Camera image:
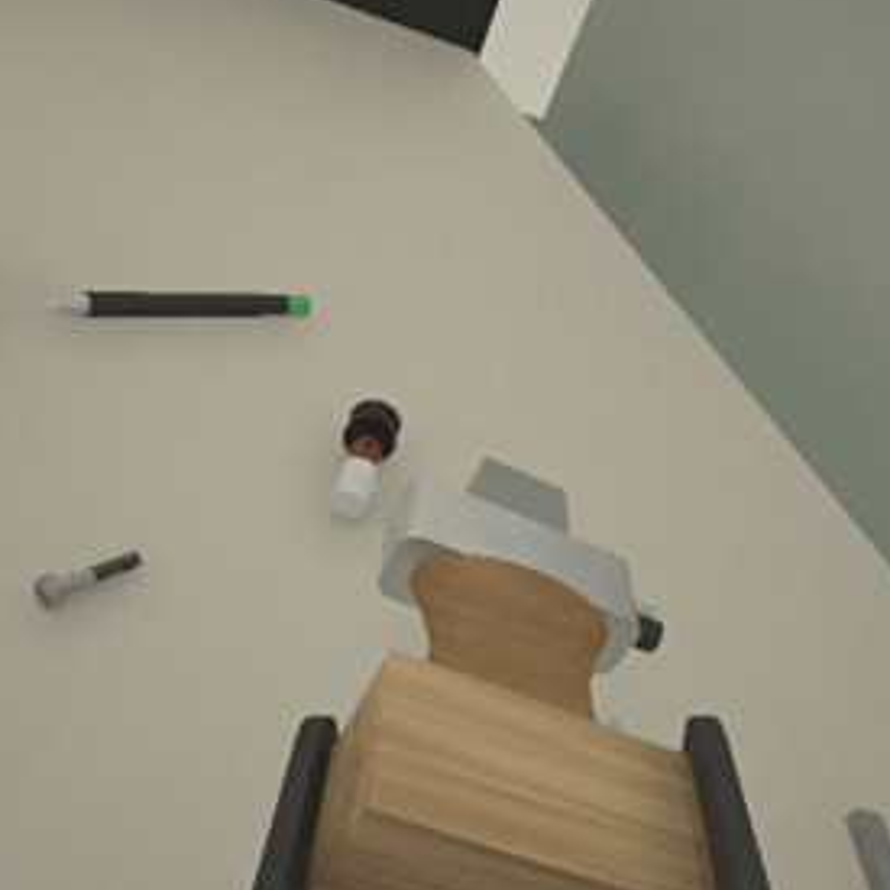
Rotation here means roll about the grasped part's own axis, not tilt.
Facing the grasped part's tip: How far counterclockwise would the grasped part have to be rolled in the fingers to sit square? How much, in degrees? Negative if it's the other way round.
-27

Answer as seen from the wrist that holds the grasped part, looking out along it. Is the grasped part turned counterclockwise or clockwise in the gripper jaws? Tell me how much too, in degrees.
Clockwise, 27°

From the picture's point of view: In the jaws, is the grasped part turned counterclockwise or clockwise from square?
Clockwise

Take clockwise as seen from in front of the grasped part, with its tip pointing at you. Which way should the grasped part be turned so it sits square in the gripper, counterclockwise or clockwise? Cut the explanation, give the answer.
Clockwise
